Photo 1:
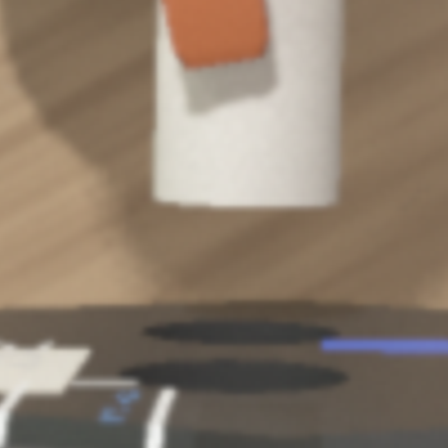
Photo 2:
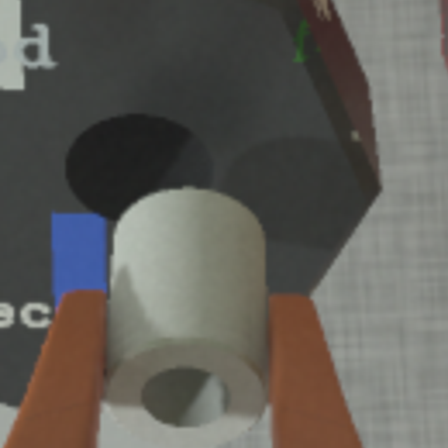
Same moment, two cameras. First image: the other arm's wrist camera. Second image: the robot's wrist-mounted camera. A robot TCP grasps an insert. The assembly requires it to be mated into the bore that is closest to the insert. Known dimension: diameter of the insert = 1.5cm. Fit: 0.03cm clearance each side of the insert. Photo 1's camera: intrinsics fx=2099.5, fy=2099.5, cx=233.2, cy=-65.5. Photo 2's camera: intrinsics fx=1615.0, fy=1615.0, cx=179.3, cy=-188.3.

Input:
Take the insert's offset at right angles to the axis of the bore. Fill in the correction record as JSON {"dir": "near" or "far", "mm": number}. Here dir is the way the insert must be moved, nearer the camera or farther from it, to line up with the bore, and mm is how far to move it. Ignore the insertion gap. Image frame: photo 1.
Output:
{"dir": "near", "mm": 5.4}
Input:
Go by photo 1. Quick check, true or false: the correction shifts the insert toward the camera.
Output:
True
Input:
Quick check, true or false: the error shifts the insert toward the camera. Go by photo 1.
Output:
False
